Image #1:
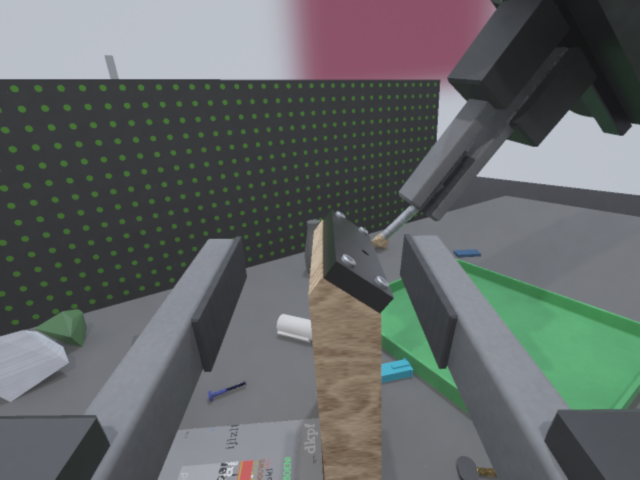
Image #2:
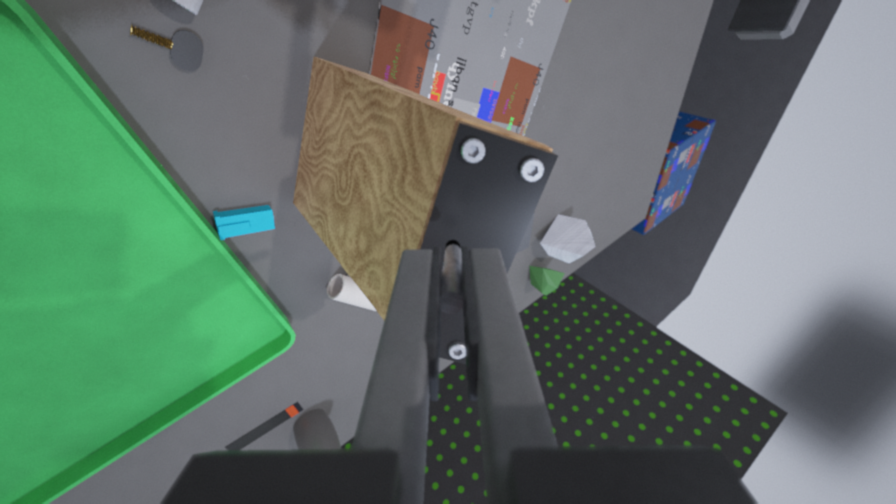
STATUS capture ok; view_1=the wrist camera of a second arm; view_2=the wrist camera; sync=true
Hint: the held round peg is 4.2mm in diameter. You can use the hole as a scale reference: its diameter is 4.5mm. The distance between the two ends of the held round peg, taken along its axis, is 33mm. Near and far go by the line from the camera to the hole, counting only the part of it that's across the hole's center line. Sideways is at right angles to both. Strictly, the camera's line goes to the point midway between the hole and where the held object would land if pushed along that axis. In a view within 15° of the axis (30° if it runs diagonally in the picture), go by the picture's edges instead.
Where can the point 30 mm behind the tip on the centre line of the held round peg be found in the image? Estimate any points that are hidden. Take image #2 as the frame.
(451, 295)

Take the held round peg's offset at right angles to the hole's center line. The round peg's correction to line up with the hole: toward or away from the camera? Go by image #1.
Away

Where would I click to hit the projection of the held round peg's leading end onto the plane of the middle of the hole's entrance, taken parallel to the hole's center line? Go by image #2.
(452, 235)

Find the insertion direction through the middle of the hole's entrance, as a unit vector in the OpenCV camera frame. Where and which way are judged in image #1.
[-0.57, 0.77, 0.29]

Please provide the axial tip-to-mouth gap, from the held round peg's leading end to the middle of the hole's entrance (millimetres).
12.1 mm

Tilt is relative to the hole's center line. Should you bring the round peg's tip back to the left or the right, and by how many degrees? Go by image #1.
The right, 7°

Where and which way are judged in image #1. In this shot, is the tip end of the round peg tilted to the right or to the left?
It's tilted to the left.

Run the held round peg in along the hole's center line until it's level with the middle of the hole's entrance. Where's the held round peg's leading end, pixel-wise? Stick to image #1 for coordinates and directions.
(368, 256)

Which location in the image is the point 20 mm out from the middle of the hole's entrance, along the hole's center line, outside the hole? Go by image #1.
(391, 219)

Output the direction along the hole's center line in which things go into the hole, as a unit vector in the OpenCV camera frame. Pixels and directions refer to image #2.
[0.00, -0.41, 0.91]

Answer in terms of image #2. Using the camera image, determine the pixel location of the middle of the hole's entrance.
(452, 246)

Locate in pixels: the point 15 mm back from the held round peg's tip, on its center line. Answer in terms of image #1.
(408, 214)

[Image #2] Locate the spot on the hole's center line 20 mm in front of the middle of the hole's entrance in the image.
(453, 279)

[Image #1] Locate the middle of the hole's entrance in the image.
(365, 252)

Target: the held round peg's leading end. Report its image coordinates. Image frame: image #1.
(384, 236)

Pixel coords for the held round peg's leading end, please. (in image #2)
(453, 252)

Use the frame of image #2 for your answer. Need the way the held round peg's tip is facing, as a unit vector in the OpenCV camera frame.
[0.03, -0.25, 0.97]

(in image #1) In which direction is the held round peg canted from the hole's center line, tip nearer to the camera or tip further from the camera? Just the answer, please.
further

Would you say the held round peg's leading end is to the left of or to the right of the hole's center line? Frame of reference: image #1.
right

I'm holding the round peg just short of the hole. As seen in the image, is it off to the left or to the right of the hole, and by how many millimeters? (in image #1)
To the right, 2.2 mm
